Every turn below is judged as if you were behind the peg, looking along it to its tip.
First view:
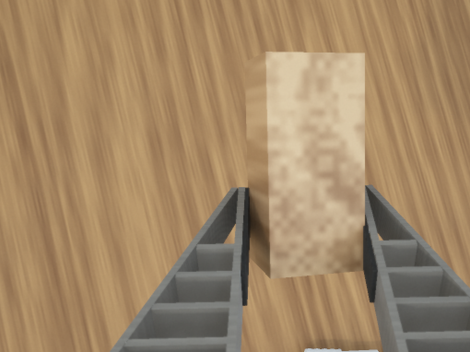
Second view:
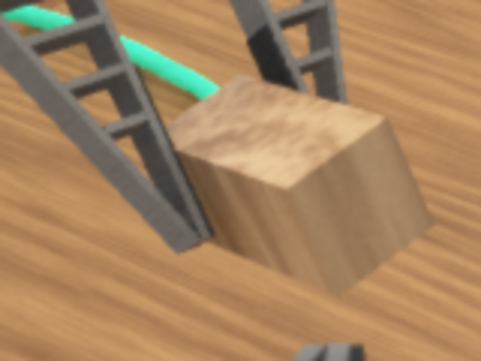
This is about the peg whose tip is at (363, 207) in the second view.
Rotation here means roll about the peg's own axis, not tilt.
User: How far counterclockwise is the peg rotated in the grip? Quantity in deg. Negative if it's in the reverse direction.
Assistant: -14
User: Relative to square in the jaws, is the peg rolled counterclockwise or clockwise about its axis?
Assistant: clockwise
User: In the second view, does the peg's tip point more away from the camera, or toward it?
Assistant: toward
